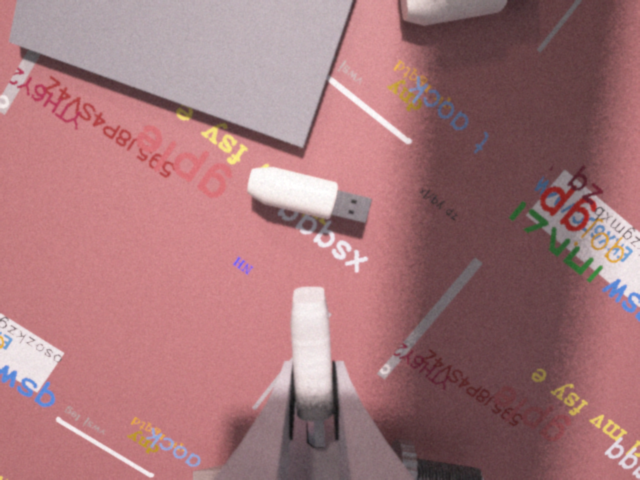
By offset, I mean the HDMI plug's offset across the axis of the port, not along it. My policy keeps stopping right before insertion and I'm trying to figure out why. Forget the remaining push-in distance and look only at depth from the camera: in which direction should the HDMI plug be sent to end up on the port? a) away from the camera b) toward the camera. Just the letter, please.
a
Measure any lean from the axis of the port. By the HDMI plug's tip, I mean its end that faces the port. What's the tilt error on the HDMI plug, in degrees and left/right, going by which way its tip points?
3° right
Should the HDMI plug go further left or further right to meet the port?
left
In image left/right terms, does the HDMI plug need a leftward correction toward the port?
Yes
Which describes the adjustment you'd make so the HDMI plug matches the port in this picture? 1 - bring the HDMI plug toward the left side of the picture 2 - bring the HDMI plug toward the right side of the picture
1
